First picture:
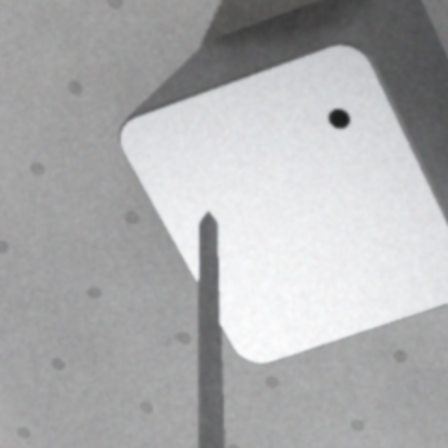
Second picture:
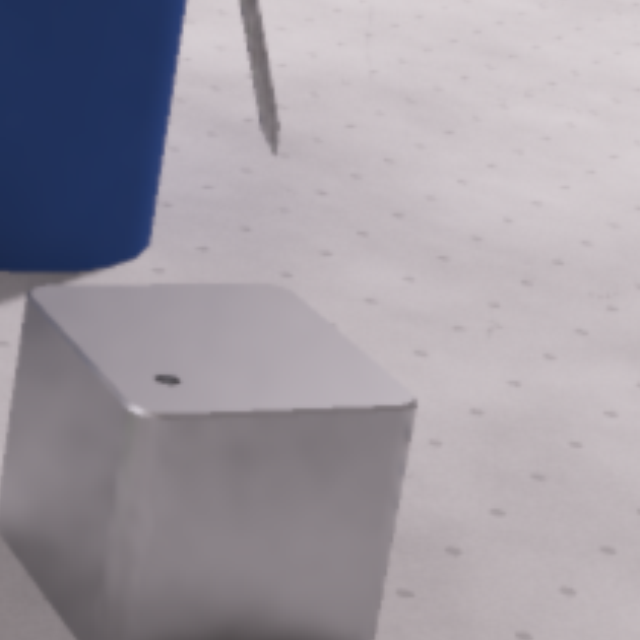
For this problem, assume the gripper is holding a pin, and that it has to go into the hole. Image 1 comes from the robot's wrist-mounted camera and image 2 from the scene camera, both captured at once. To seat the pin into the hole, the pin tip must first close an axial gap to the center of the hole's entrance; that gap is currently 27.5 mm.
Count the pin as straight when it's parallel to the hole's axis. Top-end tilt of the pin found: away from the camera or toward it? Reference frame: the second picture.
The top end is tilted 2° away from the camera.
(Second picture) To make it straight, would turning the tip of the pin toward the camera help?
No
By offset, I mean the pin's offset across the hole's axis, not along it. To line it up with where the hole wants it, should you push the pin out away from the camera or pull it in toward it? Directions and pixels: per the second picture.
Pull in
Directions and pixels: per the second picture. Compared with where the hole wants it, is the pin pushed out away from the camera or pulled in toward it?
Pushed out
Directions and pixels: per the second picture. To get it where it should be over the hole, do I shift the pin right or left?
left
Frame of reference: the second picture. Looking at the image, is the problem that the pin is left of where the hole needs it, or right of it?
It's right of it.
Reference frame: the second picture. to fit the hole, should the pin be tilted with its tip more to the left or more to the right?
left
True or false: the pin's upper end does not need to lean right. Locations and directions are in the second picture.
false
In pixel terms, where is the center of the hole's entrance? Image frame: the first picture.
[339, 118]
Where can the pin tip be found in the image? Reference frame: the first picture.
[208, 210]
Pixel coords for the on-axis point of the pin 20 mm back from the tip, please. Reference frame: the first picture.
[209, 305]
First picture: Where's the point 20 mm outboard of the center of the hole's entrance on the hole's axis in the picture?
[298, 182]
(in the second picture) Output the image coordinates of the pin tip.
[275, 156]
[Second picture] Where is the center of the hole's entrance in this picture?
[167, 379]
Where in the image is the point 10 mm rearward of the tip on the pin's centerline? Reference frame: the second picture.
[260, 68]
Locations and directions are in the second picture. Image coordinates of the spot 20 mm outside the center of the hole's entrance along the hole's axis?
[193, 212]
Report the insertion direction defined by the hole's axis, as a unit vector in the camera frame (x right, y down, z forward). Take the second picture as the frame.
[-0.16, 0.96, 0.24]
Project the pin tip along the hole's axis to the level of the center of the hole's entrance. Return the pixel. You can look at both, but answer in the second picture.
[237, 386]
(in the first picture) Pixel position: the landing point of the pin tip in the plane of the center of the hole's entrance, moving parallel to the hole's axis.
[277, 119]
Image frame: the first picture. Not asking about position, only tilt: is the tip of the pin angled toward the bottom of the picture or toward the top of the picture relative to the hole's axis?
Up
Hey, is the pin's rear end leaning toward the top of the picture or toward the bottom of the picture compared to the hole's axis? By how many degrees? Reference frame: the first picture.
4° down
